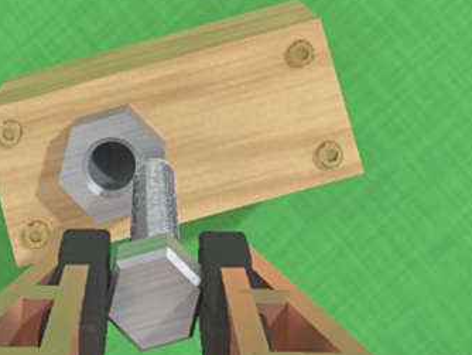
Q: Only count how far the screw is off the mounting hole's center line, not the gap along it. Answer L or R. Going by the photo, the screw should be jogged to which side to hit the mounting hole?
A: L
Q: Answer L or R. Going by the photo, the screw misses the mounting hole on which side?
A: R
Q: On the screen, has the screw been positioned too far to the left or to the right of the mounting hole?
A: It has been positioned too far to the right.
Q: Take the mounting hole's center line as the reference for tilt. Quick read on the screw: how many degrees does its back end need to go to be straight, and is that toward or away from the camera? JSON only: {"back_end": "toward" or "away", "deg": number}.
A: {"back_end": "toward", "deg": 2}
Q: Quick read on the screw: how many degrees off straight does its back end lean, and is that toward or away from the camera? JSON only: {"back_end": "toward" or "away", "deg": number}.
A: {"back_end": "away", "deg": 2}
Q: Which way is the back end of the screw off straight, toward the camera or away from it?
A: Away from the camera, by 2°.
